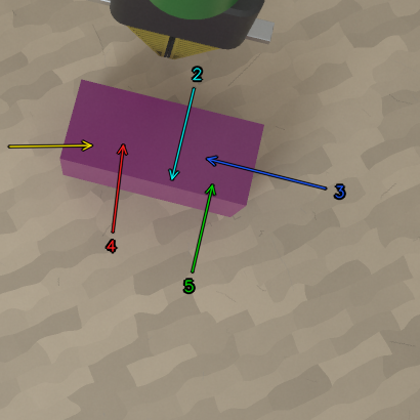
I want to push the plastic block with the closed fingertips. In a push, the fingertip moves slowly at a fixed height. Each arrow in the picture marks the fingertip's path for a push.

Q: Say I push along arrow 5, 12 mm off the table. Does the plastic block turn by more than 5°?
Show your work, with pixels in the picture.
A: The push goes from (192, 272) to (212, 185).
In the picture, it goes mostly up.
The center of mass is at (158, 150). Projected to the push's height, it's at (156, 155).
The push's line passes right of the center of mass.
Pushing up, right of the center of mass, turns it counterclockwise.
Answer: Yes.
